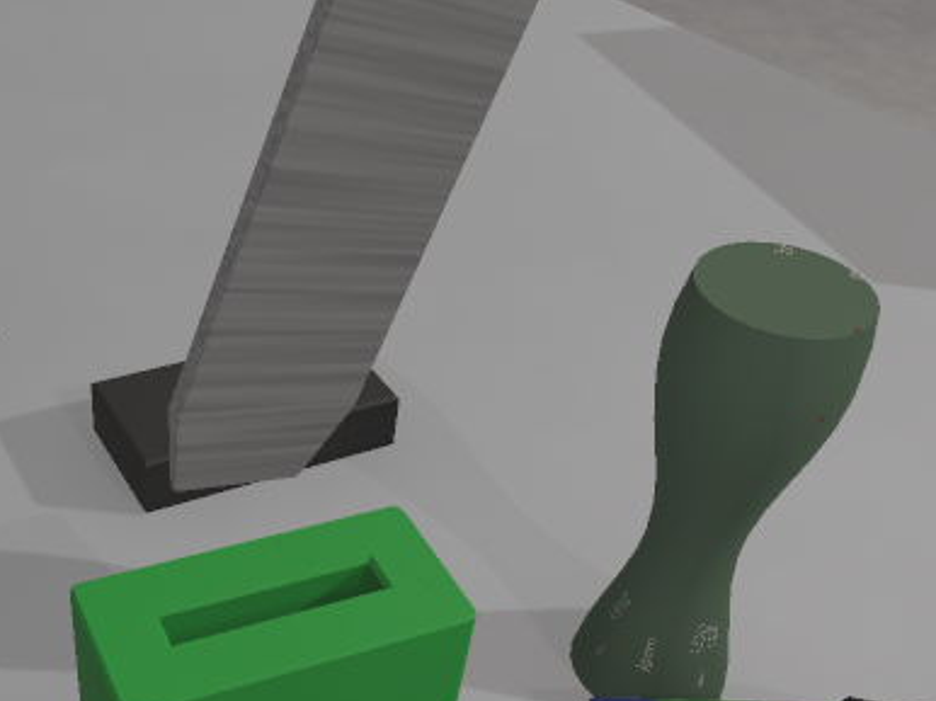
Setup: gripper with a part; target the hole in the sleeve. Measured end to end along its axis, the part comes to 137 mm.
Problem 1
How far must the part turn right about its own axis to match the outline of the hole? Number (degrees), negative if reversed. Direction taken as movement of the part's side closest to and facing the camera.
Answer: -14
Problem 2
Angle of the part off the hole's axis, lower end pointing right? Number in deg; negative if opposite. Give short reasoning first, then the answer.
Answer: Lower end at x=236, y=481
30 mm back along its center line: x=366, y=164
If it were straight, that would be at x=245, y=163
The difference has a component of 122.0 px right
At about 13.43 px/mm, that's 122.0 / 13.43 = 9.1 mm
Its tail end leans asin(9.1 / 30) = 18° that way, so its lower end points left
Final answer: -18
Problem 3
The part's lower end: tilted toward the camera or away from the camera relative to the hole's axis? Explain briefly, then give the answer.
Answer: If it were straight, the part would be seen about 50° from end-on
It's seen about 60° from end-on
Its tail end leans 60 - 50 = 10° away from the camera, so its lower end points toward the camera
Final answer: toward
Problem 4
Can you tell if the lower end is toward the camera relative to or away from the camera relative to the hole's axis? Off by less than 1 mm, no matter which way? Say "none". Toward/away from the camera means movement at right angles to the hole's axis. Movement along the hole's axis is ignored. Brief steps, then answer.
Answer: Lower end at x=236, y=481, hole at x=273, y=599
Gap along the axis ≈ 16.4 mm
Pushed straight in, it lands at x=232, y=610
Its miss has a component of 13.3 px toward the camera
Scale that way ≈ 7.23 px/mm
Offset = 13.3 / 7.23 = 1.8 mm
Final answer: toward
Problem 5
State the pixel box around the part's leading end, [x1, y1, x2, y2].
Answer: [170, 472, 296, 491]
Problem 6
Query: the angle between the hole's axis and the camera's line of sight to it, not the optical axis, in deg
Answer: 45°
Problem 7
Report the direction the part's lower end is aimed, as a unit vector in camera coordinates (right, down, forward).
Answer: [-0.35, 0.77, 0.54]
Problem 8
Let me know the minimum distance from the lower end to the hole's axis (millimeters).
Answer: 4.5 mm
